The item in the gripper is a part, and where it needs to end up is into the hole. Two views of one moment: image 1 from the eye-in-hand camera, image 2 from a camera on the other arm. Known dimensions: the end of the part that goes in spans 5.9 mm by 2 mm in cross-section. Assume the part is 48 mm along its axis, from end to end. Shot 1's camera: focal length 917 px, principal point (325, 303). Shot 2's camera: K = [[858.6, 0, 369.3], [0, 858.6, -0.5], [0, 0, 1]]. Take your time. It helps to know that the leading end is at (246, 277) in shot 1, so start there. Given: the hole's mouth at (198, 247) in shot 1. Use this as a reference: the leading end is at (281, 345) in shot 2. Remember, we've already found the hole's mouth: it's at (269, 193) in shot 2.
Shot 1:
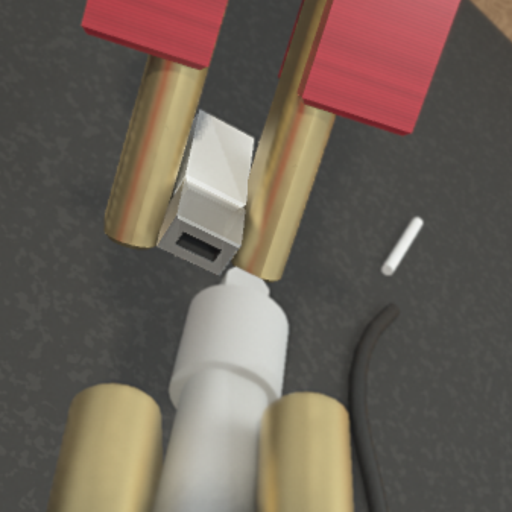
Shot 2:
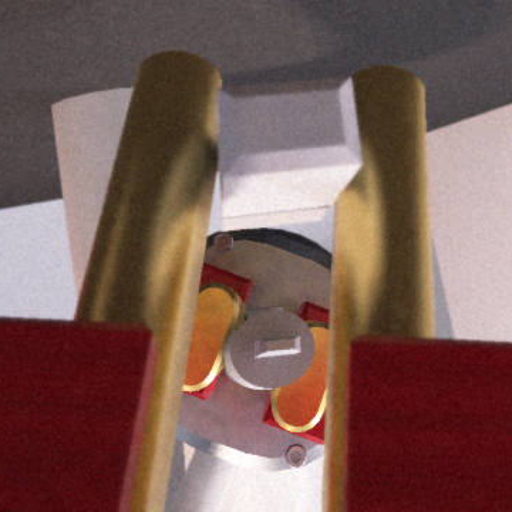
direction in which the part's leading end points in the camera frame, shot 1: [0.04, -0.61, 0.80]
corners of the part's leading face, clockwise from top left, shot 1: (235, 266), (262, 279), (257, 286), (231, 274)
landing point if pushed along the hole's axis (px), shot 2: (294, 343)

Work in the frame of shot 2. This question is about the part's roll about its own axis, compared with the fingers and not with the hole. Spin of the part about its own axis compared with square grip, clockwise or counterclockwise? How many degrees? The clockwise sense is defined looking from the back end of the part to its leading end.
clockwise, 25°

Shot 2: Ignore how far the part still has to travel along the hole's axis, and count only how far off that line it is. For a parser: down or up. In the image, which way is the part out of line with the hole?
down

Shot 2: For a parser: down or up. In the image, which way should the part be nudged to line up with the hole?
up
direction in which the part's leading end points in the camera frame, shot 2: [0.21, -0.41, -0.89]

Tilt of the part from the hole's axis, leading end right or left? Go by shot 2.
right

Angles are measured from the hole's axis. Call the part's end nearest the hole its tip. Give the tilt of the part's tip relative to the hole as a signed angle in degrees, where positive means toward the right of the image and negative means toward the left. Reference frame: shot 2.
+3°
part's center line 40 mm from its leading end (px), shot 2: (253, 357)
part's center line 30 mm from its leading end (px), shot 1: (216, 442)

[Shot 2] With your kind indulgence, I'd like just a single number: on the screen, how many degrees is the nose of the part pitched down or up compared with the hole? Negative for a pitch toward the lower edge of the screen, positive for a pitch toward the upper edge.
+2°

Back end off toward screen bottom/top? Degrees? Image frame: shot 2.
Toward screen bottom, 2°
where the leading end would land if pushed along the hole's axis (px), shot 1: (257, 176)
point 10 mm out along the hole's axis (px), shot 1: (191, 287)
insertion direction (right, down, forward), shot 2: [0.16, -0.38, -0.91]
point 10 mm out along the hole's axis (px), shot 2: (265, 206)

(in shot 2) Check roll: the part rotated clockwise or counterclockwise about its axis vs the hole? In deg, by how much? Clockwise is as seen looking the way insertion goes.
counterclockwise, 2°

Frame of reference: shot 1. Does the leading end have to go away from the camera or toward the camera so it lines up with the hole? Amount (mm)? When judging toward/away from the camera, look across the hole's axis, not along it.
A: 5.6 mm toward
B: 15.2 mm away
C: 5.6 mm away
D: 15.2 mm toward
B
